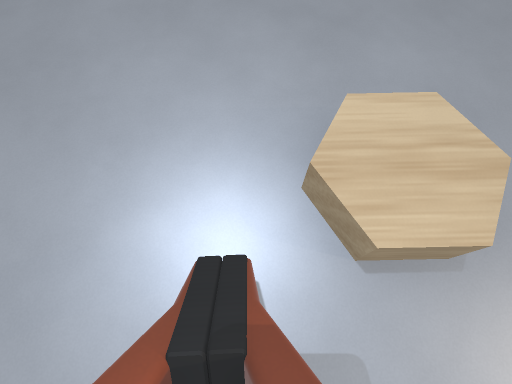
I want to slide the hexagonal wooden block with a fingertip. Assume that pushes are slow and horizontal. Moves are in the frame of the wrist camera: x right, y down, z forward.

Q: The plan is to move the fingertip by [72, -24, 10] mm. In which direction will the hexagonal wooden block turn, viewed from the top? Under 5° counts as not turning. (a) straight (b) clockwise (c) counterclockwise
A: c
